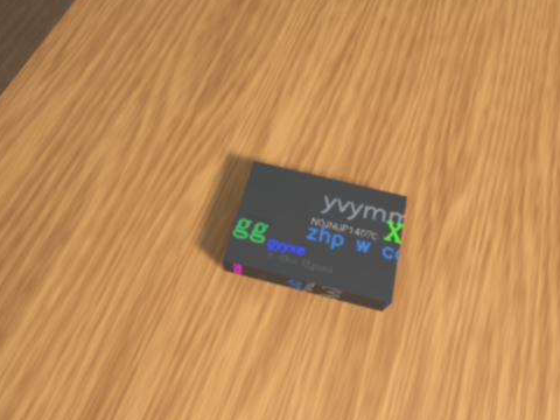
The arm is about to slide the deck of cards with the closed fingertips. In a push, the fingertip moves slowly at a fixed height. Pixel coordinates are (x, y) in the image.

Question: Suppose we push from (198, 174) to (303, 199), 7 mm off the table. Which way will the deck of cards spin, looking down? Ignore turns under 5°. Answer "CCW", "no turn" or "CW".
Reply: CW
